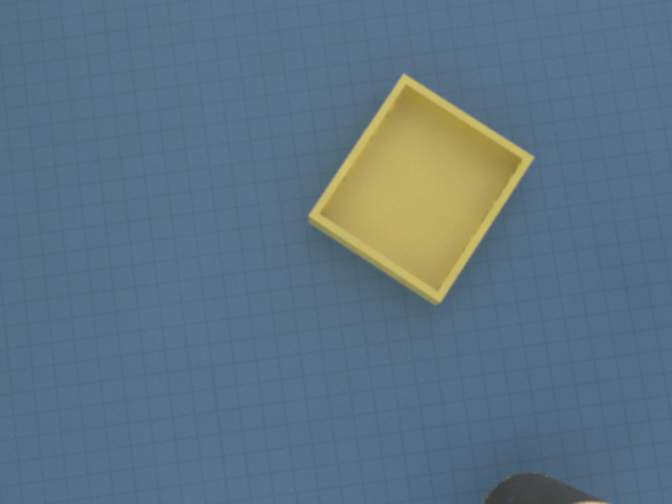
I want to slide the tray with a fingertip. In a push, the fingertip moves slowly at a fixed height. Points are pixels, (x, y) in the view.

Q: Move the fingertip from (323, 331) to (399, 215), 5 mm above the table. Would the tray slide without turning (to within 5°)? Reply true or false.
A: true

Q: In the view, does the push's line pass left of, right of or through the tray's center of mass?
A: Through it
